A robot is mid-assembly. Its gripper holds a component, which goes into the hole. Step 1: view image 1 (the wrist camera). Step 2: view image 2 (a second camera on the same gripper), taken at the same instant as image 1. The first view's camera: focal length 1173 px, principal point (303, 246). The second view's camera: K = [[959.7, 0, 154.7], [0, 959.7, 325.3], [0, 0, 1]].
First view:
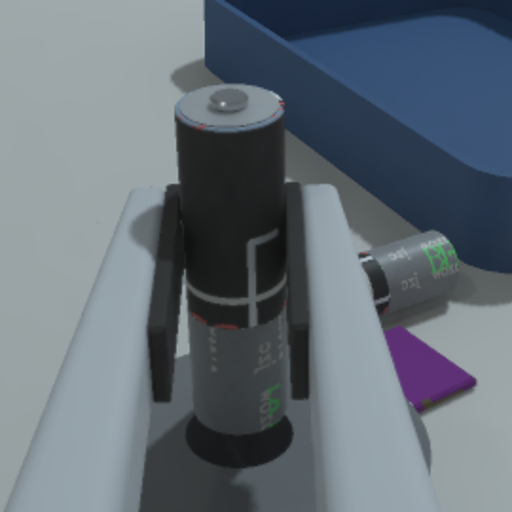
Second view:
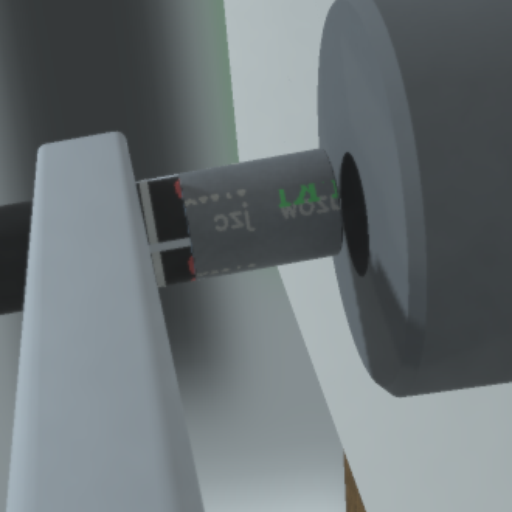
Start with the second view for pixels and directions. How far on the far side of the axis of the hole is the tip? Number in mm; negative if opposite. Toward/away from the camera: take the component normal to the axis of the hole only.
3
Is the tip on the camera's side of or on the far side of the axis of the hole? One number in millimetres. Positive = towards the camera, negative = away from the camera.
-3
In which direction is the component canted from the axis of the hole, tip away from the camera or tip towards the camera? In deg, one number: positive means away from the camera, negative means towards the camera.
0
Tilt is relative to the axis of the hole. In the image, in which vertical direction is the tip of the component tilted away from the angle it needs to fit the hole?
Up
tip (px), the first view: (240, 405)
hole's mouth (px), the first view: (239, 432)
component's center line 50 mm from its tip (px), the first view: (229, 104)
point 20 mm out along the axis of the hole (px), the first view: (238, 321)
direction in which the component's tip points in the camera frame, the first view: [0.00, 0.85, 0.53]
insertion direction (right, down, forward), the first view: [-0.02, 0.86, 0.50]
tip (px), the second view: (331, 201)
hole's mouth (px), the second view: (354, 215)
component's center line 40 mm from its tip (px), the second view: (34, 254)
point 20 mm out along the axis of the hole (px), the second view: (200, 236)
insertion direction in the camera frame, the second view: [0.99, -0.14, -0.02]
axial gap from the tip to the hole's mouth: 2 mm
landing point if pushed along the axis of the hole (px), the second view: (347, 199)
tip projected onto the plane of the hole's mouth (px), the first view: (240, 417)
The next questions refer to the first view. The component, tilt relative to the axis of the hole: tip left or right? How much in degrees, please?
right, 1 degree
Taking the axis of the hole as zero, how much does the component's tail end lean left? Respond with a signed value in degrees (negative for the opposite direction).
1
